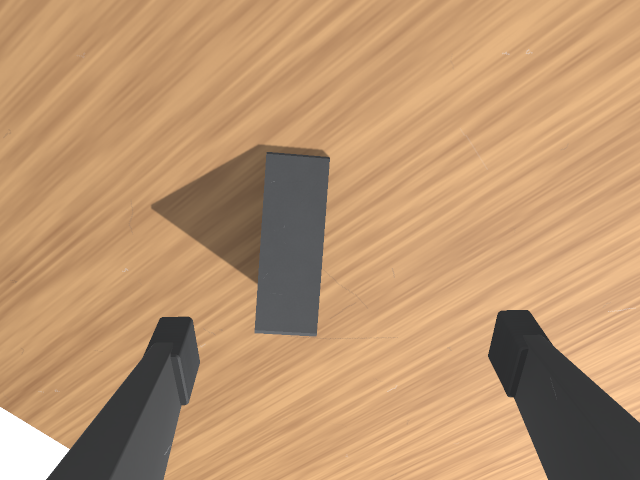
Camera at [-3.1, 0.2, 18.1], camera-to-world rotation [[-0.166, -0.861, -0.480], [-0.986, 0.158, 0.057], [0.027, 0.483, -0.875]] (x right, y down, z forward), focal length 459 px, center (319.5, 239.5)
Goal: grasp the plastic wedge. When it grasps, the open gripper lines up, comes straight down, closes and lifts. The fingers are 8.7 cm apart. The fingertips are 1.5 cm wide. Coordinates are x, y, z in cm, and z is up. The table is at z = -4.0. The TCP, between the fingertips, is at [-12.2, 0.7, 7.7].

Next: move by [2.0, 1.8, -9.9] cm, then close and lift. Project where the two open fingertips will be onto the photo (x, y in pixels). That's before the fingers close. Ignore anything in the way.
[191, 169] and [378, 166]

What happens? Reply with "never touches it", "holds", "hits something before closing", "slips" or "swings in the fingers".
never touches it

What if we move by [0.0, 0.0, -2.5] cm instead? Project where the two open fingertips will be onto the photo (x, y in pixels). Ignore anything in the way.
[212, 291] and [466, 286]

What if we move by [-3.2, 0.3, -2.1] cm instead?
[225, 368] and [461, 363]

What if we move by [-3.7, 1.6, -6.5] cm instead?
[216, 309] and [405, 305]

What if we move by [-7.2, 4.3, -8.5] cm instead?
[191, 345] and [353, 342]
